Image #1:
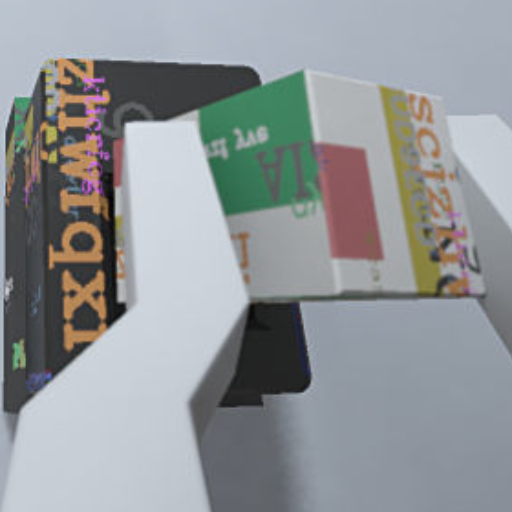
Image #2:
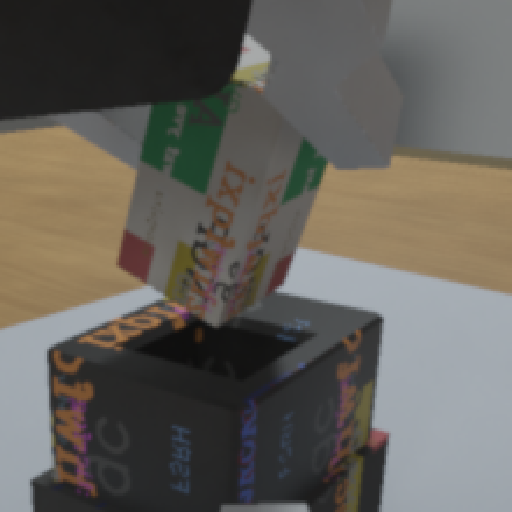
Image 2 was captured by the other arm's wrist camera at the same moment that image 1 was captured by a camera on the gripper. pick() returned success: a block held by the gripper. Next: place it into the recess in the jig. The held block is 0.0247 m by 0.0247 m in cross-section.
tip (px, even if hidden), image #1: (176, 222)
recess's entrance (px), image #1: (181, 241)
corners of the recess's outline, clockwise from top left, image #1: (107, 169), (238, 172), (260, 318), (116, 320)
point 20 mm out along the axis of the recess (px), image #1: (219, 218)
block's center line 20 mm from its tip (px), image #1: (259, 208)
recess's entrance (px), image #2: (216, 339)
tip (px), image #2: (201, 277)
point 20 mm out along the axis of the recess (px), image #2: (219, 242)
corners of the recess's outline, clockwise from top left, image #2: (126, 344), (198, 310), (305, 334), (238, 375)
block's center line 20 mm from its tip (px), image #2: (227, 187)
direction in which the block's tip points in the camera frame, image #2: [-0.20, 0.77, 0.61]
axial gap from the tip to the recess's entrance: 12.1 mm
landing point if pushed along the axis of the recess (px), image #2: (199, 333)
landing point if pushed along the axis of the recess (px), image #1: (156, 236)
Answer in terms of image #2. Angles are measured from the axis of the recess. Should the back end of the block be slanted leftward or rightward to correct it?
It should be slanted leftward.
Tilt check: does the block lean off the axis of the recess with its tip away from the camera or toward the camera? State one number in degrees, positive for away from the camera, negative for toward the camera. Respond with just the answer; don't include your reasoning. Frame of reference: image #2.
15
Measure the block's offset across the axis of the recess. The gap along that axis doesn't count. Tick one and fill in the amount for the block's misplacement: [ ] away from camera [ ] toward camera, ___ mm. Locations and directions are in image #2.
Away from camera, 3.2 mm
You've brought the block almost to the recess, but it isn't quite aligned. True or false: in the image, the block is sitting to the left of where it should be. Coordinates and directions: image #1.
True
